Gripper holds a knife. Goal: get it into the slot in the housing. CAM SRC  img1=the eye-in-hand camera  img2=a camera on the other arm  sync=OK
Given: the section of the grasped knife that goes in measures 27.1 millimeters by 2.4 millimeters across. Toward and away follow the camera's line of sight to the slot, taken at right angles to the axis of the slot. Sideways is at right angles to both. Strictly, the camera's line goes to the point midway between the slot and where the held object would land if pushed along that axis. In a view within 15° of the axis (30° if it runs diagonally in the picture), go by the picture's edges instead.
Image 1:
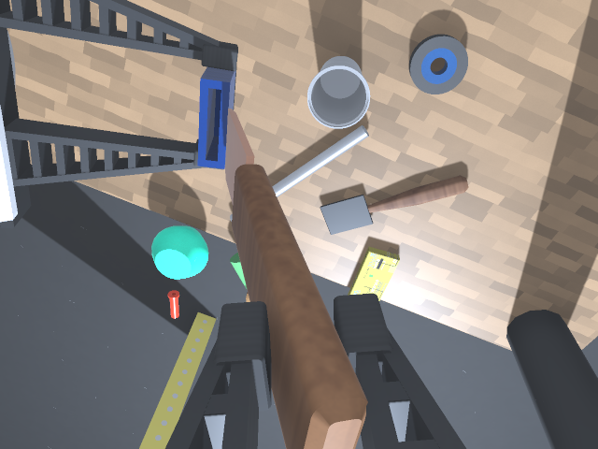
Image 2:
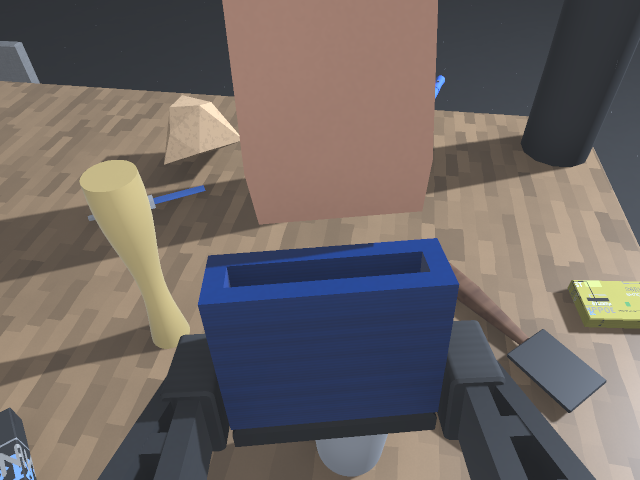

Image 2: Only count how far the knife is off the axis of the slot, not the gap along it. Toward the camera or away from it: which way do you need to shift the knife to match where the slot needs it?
Toward
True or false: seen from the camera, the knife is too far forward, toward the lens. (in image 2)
False
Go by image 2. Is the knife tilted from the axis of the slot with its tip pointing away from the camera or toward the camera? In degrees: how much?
toward, 12.3°
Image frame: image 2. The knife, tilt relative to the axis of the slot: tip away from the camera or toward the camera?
toward
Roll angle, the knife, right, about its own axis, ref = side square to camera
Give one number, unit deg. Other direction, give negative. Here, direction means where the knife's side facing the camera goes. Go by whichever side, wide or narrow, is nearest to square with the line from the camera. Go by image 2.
+5.4
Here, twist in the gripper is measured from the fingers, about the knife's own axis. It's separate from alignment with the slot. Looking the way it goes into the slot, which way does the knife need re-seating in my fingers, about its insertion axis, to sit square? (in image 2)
Counterclockwise
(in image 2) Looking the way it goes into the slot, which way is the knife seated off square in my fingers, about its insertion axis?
Clockwise
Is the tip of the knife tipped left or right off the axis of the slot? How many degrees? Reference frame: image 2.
right, 1.0°
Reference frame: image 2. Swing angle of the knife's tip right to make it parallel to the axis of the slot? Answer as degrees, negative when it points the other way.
-1.0
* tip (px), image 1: x=228, y=139
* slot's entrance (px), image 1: x=213, y=126
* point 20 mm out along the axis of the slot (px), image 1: x=206, y=145
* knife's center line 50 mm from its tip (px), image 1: x=248, y=201
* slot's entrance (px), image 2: x=326, y=269
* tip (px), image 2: x=340, y=216
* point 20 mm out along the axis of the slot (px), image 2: x=320, y=140
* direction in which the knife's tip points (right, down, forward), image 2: [0.06, 0.92, 0.39]
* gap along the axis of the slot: 5 mm
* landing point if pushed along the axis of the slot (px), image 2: x=341, y=241
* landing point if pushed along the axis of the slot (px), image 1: x=229, y=135
